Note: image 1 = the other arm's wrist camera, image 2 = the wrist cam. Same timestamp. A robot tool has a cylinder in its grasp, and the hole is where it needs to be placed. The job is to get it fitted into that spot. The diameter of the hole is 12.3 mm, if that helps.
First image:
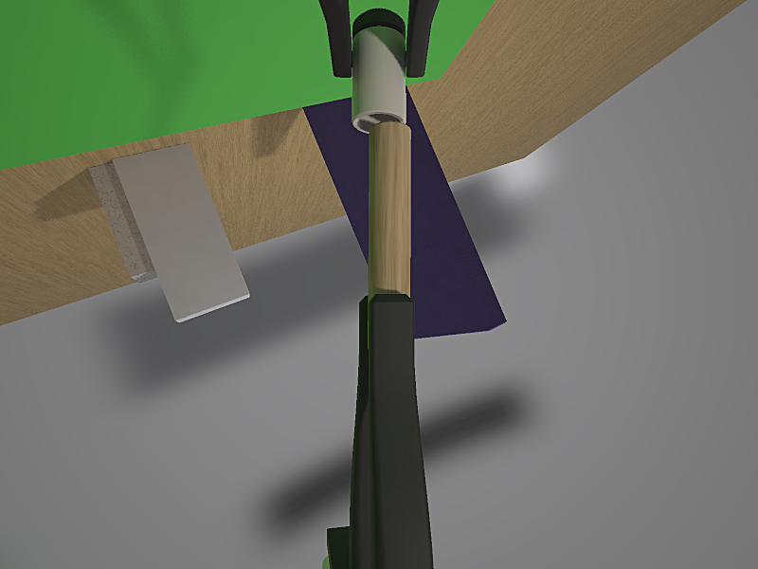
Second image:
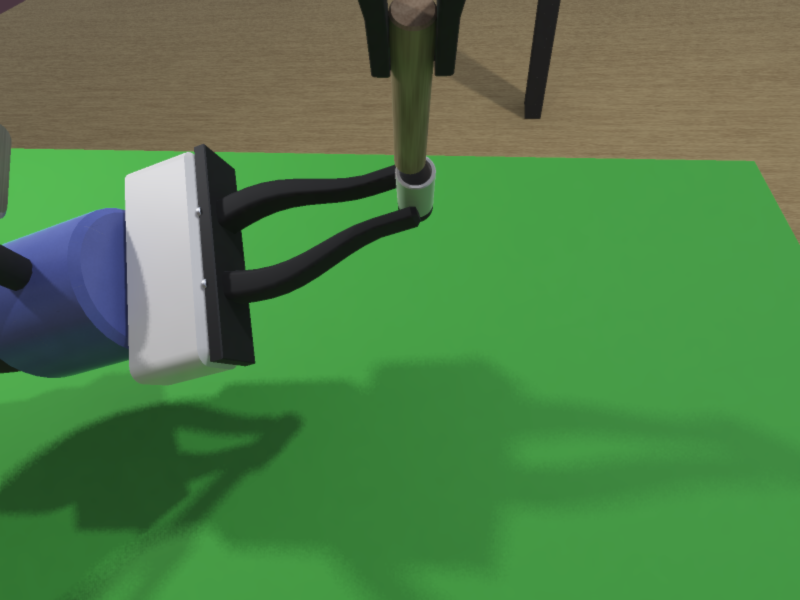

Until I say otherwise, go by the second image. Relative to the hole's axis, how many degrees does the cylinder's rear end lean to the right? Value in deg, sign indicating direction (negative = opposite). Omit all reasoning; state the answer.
1

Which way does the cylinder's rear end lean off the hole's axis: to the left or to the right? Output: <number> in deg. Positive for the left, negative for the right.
-1

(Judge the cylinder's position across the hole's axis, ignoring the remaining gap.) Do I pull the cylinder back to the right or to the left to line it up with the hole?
right

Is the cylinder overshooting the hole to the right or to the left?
left

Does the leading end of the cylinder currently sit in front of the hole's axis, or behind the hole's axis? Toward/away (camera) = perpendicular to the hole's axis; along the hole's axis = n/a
behind

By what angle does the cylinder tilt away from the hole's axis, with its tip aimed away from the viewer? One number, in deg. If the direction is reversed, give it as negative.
0
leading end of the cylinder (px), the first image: (390, 129)
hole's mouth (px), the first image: (378, 124)
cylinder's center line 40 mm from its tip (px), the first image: (389, 272)
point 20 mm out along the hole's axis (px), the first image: (378, 193)
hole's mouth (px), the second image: (415, 170)
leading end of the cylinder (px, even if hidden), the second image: (409, 161)
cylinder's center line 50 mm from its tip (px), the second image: (412, 49)
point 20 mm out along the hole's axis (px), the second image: (415, 137)
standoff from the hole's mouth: 2.1 mm
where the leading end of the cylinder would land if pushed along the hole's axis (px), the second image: (410, 164)
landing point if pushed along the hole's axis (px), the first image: (390, 121)
